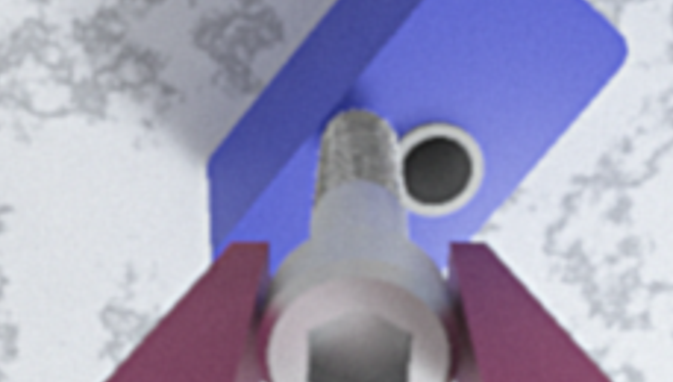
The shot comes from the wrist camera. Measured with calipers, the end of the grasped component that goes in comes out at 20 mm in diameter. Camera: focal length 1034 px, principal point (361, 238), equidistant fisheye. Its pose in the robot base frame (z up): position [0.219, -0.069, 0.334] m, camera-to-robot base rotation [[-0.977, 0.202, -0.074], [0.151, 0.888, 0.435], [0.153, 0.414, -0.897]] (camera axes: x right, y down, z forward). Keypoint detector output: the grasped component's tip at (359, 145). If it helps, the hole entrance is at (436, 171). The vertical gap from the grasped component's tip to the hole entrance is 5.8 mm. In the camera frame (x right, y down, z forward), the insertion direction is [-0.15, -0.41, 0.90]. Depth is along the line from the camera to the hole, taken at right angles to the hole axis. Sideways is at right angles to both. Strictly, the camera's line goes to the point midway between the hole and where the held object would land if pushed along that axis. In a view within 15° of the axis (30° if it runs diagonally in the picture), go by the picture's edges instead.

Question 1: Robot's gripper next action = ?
Swing the grasped component's tail end 6° right and 8° away from the camera, pivoting on its tip. Shift the grasped component 15 mm right and 20 mm away from the camera. Then push it straight in.
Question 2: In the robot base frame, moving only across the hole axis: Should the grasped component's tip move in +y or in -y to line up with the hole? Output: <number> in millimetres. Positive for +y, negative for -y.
14
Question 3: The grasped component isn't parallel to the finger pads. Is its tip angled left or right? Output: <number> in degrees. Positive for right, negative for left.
0
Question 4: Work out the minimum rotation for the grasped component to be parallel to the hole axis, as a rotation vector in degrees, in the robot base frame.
[-5, -8, 0]
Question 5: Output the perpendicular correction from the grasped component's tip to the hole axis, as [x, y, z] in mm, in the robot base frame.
[-20.1, 13.9, 0.0]
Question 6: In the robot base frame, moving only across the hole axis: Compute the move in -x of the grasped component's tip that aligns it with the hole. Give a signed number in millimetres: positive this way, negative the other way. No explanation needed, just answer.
20
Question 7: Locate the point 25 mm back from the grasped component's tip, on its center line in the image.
(359, 173)
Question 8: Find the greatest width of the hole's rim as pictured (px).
76
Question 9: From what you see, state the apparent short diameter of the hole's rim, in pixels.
69
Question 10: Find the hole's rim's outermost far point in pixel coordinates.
(452, 201)
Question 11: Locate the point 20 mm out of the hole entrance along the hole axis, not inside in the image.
(453, 199)
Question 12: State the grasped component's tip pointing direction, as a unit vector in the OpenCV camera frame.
[0.00, -0.35, 0.94]
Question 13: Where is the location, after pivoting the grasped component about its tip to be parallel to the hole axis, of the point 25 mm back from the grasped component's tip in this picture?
(375, 180)
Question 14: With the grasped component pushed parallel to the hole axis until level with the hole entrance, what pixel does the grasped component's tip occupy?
(355, 137)
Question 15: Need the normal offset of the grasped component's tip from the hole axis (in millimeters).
24
